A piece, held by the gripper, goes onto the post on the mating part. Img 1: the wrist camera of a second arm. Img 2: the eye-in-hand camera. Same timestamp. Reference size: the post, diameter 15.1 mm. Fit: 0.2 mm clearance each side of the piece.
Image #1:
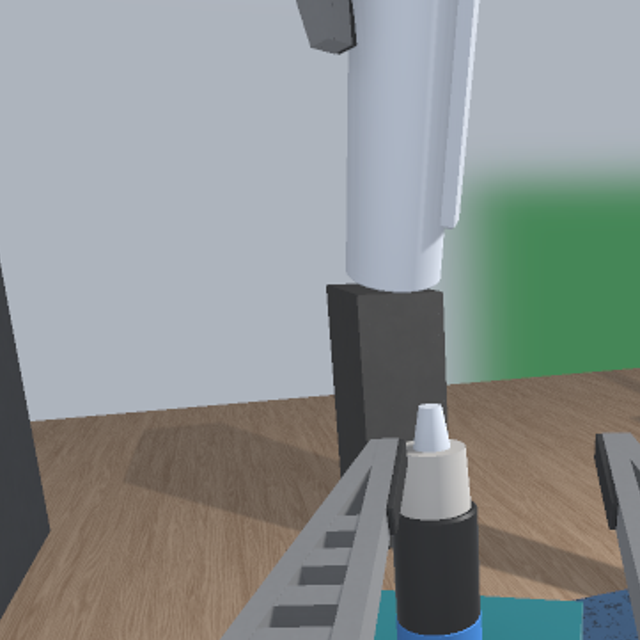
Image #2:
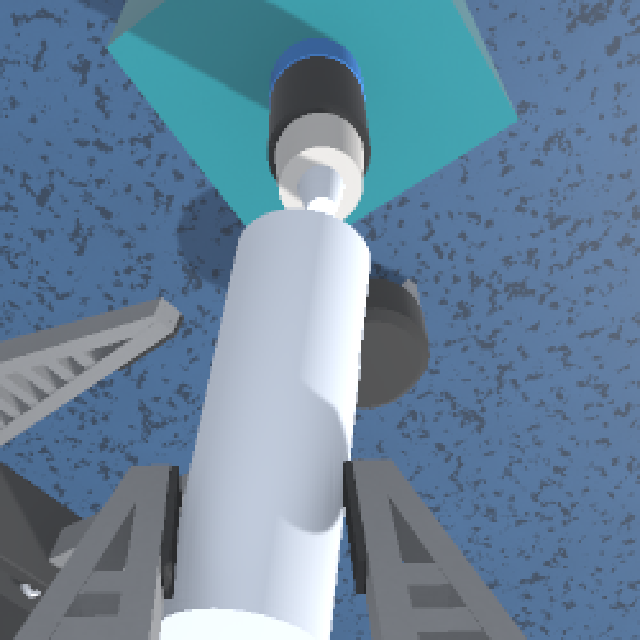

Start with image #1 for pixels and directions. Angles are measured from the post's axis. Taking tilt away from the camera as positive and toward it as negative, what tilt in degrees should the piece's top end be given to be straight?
+18°
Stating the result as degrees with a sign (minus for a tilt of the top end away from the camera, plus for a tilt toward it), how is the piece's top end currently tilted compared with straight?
+18°
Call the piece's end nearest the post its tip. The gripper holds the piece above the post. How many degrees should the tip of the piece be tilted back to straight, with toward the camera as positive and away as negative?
+18°
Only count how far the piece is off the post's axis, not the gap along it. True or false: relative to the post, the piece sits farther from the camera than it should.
True
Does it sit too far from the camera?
Yes.
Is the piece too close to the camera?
No.
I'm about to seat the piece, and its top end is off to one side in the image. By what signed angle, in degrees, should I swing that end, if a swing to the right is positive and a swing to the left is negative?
-6°
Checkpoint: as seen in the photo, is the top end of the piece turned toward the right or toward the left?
right
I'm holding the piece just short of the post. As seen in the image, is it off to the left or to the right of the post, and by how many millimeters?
To the left, 5.9 mm
